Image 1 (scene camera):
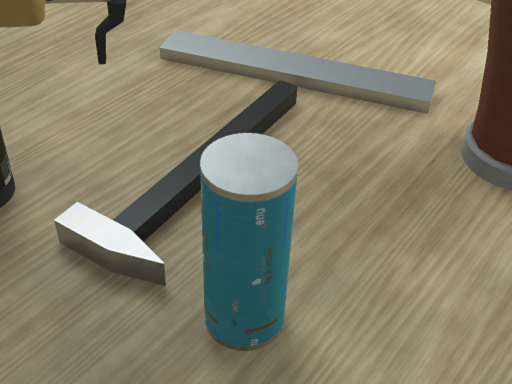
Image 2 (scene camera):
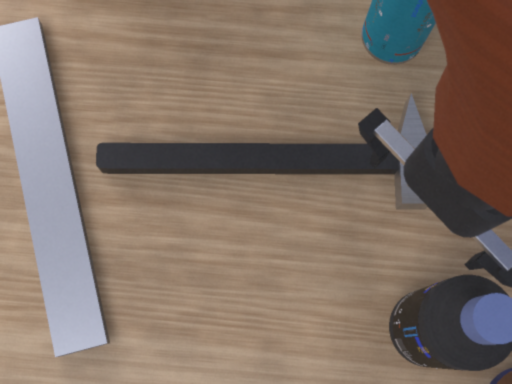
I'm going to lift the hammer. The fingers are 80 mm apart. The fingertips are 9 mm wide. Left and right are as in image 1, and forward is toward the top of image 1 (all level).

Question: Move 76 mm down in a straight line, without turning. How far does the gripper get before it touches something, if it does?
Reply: About 31 mm
